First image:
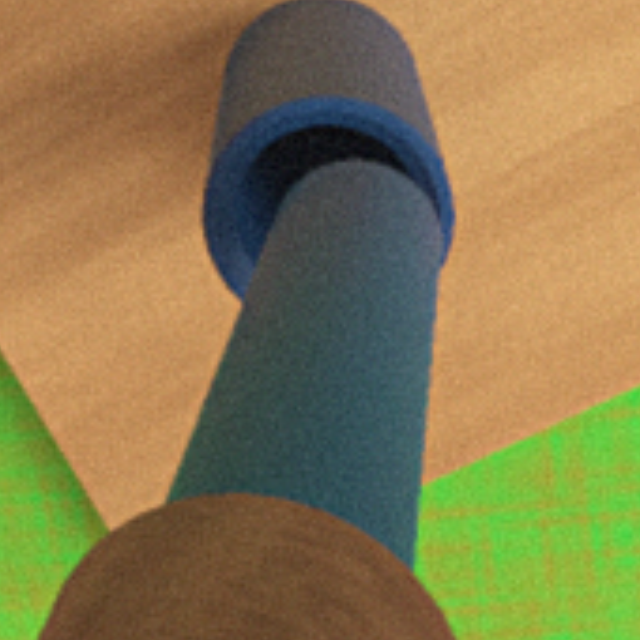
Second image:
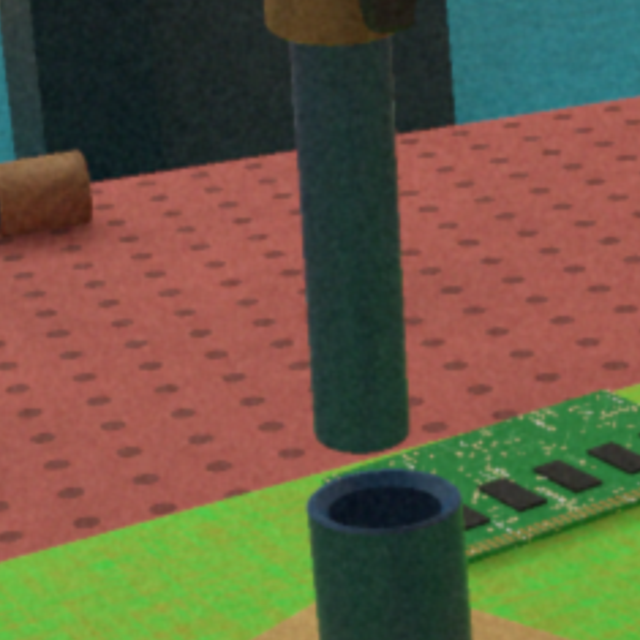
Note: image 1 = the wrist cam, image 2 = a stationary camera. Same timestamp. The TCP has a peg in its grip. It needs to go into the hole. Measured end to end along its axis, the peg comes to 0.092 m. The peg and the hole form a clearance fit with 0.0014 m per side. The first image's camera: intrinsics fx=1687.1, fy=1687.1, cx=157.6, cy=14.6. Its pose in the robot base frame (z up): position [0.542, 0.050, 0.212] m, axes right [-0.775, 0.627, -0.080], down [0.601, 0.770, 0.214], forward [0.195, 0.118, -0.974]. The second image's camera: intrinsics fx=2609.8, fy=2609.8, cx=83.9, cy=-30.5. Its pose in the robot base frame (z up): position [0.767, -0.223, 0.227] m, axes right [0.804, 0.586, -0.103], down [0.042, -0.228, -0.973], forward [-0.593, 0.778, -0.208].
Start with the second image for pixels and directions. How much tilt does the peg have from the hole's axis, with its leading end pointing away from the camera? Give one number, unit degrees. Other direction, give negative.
6.2
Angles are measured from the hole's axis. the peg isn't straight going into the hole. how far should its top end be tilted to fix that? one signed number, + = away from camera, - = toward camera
+6.2°
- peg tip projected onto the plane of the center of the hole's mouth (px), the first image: (352, 202)
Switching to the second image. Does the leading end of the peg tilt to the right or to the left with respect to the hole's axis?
left
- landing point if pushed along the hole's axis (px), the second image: (367, 495)
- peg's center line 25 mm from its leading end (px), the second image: (353, 280)
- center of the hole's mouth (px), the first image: (327, 219)
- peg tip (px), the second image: (362, 430)
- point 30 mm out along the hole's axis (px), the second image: (367, 312)
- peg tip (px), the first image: (357, 241)
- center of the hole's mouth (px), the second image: (383, 499)
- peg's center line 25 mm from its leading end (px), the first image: (330, 355)
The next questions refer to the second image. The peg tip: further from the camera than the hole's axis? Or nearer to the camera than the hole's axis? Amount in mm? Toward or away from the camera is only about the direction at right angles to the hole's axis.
2 mm further
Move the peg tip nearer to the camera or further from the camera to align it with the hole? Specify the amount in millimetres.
2 mm nearer
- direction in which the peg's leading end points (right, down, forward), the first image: [0.19, -0.20, 0.96]
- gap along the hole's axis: 11 mm
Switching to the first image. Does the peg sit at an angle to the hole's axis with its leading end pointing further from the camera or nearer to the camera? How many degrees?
1.2 degrees further
